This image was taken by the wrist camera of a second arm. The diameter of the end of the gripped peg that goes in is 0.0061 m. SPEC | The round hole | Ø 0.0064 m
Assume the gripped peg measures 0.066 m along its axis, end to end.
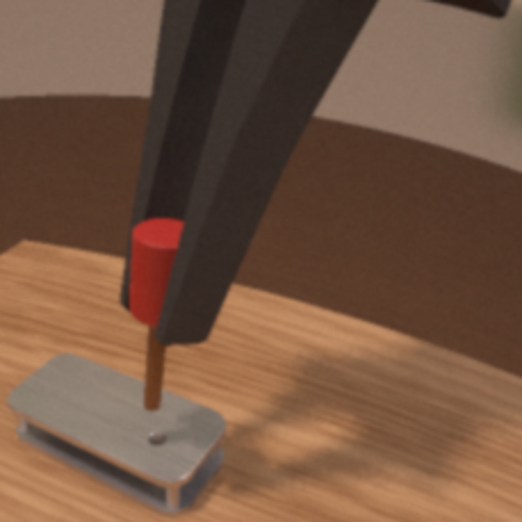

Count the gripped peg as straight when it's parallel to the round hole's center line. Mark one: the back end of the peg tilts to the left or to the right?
right
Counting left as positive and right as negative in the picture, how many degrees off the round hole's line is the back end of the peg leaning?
-6°
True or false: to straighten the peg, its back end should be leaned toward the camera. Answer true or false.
false
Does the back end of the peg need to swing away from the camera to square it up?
Yes
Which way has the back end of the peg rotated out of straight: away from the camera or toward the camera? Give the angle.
Toward the camera, 2°
